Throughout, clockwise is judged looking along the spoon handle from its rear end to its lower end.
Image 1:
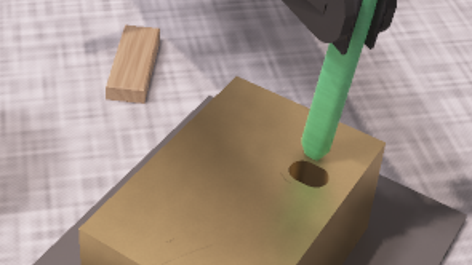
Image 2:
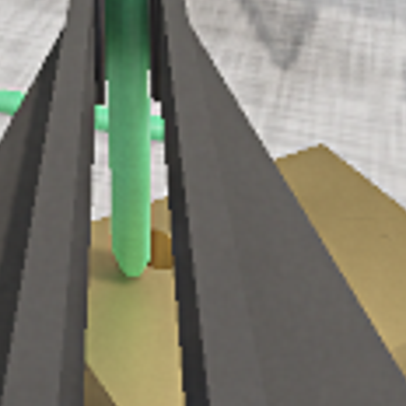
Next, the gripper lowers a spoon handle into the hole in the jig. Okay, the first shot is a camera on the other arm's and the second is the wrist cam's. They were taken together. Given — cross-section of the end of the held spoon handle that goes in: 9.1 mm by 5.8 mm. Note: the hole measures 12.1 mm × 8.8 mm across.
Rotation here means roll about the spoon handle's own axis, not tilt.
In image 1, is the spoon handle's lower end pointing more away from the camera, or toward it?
away
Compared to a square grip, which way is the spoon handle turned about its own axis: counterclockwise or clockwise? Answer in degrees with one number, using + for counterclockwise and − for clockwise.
+29.6
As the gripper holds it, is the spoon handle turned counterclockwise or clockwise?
counterclockwise
